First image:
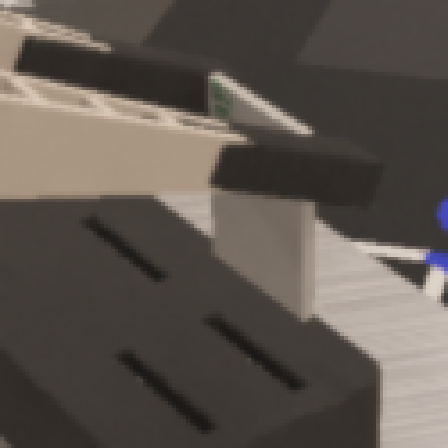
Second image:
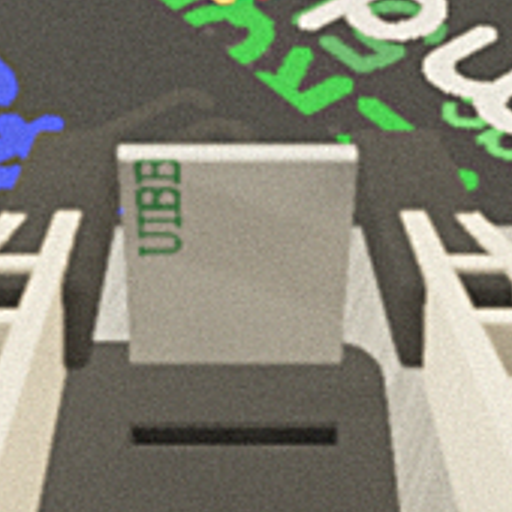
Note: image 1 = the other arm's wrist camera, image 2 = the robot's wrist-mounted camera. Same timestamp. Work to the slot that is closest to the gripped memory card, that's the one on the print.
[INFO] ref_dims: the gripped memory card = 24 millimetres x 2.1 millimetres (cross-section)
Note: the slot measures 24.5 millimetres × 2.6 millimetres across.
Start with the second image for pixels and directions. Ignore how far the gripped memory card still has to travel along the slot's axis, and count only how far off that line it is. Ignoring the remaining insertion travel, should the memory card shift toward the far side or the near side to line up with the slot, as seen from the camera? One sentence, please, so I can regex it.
It should shift toward the near side.
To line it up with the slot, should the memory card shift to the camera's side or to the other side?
the camera's side
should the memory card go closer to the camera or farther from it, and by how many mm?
closer to the camera, 2.0 mm
